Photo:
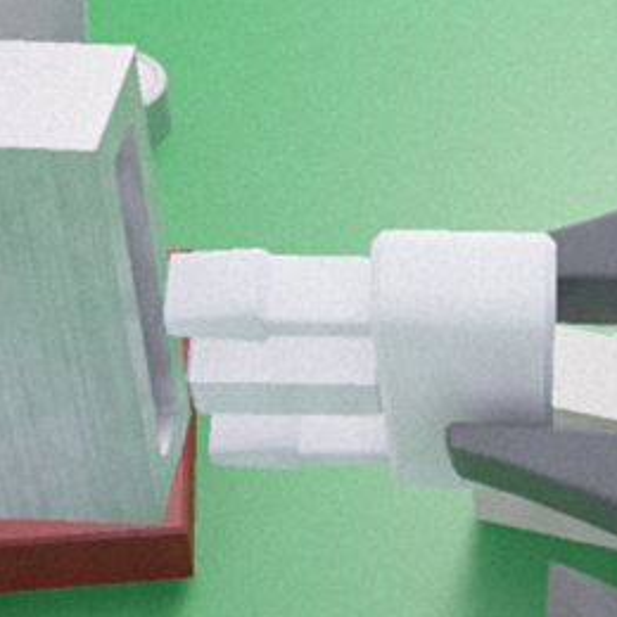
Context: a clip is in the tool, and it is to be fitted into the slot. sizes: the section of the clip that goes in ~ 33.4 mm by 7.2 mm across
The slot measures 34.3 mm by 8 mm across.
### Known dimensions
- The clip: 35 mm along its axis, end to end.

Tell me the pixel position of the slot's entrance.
(148, 296)

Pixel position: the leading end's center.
(193, 365)

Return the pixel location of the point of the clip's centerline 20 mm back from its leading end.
(397, 368)

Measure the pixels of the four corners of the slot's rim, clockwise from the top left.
(132, 114), (178, 408), (163, 462), (113, 164)

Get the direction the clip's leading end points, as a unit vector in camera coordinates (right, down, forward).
[-1.00, -0.01, -0.05]

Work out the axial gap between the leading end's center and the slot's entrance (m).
0.0022

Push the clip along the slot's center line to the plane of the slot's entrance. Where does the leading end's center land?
(170, 364)

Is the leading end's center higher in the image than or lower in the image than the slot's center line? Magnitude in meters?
0.0064 m lower

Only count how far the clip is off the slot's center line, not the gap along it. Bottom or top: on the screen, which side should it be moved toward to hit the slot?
top

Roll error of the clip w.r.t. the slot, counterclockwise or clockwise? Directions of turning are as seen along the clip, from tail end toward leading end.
counterclockwise

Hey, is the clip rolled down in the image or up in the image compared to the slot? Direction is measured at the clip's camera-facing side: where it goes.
down

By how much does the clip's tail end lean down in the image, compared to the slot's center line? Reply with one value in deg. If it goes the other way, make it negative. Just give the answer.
-1

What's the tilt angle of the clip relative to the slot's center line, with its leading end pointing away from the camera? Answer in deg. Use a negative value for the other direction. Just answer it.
-2

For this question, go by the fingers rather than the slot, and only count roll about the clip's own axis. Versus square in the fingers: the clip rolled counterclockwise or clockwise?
clockwise

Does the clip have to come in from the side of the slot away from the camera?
Yes

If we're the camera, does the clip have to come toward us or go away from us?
toward us

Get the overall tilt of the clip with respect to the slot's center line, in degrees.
2
